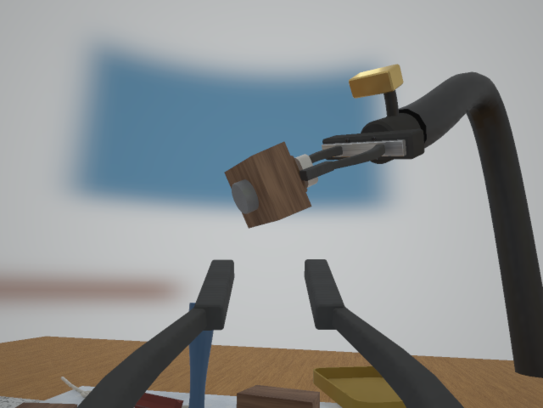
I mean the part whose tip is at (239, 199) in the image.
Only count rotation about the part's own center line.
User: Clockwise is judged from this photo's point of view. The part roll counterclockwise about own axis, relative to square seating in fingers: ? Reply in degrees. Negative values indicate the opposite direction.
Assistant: 17
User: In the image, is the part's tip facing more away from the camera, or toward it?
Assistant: Toward
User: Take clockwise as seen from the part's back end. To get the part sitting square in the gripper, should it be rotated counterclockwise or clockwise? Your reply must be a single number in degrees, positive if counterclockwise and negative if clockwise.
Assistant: 17
